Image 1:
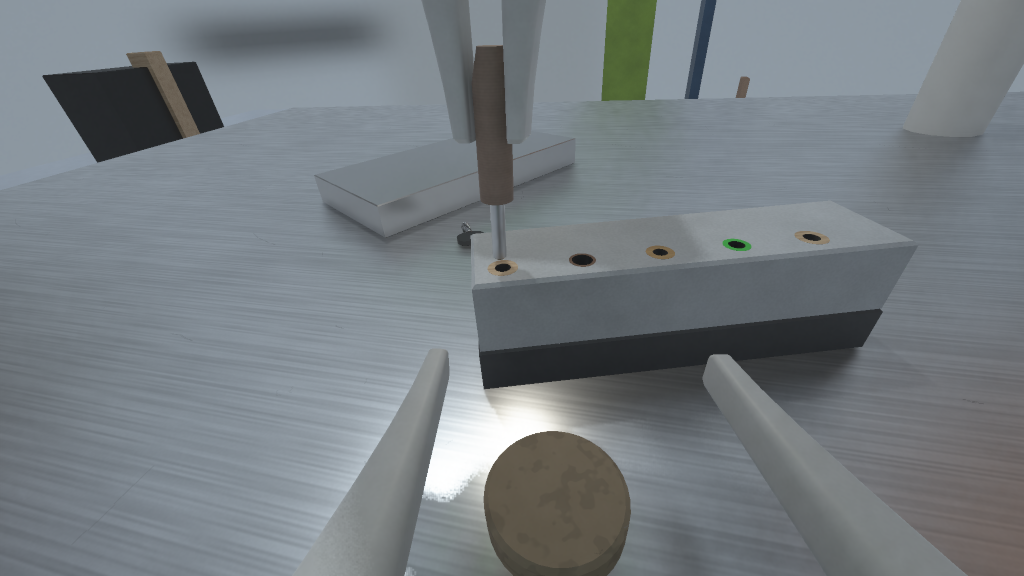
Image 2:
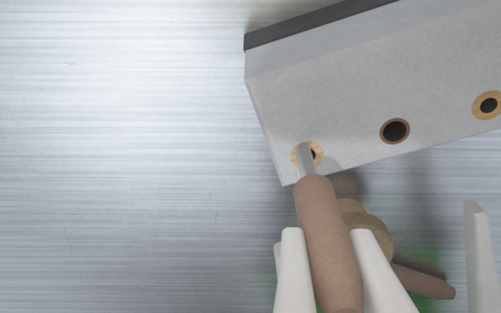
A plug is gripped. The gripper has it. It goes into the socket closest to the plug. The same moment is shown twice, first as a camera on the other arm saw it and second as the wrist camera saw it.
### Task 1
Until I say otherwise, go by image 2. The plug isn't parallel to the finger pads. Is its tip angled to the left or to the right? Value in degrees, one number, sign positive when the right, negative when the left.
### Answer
-1.9
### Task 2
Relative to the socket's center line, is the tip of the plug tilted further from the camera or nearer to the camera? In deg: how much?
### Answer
Nearer, 0.6°
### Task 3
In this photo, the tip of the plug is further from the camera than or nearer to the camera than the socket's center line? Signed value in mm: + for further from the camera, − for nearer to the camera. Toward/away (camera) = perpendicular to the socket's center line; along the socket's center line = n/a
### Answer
-3.1
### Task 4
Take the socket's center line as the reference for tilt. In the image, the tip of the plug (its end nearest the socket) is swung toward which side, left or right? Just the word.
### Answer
left
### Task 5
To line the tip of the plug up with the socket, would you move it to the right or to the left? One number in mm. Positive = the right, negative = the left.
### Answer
0.8
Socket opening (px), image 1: (502, 267)
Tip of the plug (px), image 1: (499, 257)
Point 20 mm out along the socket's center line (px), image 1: (497, 201)
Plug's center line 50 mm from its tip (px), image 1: (490, 60)
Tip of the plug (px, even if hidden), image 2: (302, 149)
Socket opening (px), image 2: (306, 155)
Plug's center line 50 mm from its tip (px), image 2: (341, 306)
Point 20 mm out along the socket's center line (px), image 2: (316, 201)
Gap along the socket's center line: 1.7 mm
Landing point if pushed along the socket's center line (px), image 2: (301, 146)
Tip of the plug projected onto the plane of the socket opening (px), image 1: (500, 262)
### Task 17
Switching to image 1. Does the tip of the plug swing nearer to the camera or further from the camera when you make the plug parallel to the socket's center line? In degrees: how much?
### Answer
Nearer, 0.8°
